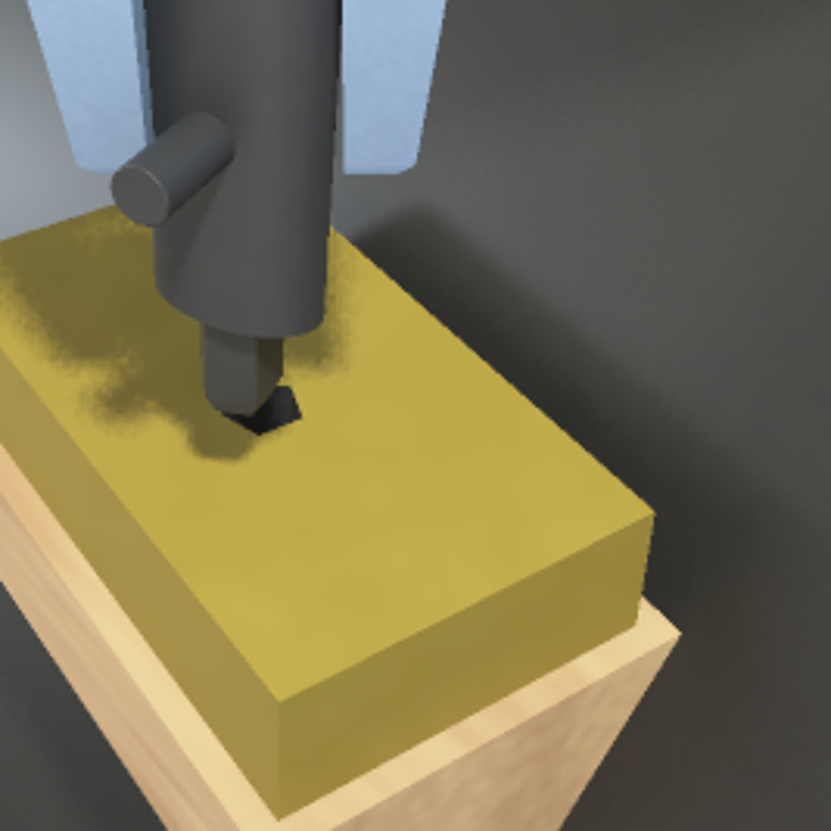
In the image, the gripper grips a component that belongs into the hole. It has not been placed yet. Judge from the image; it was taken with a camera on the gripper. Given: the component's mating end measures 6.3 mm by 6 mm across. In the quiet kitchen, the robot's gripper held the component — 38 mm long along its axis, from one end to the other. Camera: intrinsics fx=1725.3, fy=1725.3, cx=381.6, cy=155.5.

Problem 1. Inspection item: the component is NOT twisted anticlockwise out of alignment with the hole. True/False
False
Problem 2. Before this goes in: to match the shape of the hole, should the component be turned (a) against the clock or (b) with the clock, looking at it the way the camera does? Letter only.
b
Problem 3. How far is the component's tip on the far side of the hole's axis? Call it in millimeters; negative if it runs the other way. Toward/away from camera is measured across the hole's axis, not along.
-10
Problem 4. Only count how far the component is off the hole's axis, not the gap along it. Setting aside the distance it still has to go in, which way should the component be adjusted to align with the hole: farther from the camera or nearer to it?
Farther
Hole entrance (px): (262, 407)
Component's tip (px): (239, 397)
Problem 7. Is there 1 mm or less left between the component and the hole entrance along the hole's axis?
No
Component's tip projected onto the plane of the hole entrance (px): (240, 490)
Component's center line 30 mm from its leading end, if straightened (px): (237, 46)
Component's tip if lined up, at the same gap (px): (263, 316)
